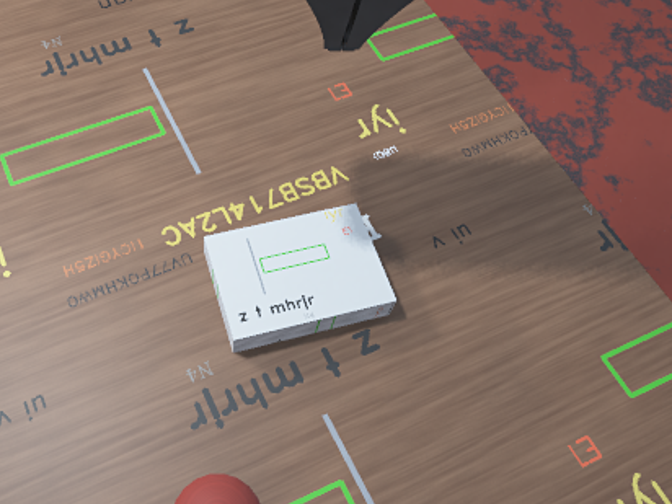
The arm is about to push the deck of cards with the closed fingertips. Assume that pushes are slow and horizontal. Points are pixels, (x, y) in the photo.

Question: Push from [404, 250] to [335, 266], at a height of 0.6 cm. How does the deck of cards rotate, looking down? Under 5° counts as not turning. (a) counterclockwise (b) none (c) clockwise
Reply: b
